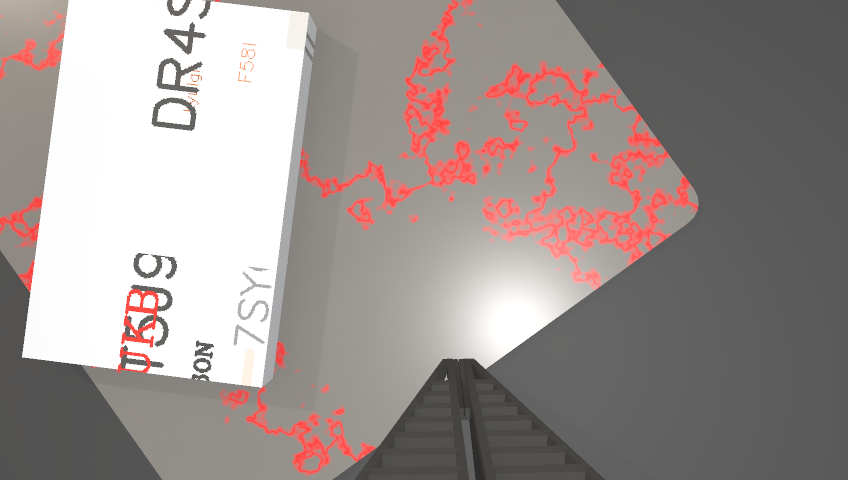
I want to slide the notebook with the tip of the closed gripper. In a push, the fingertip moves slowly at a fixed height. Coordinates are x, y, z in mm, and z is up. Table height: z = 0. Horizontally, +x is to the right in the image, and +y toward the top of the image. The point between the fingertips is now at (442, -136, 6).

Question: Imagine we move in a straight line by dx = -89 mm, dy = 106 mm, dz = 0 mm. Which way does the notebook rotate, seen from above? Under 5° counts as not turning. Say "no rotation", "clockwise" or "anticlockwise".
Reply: anticlockwise

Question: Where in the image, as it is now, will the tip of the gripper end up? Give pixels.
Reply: (215, 72)
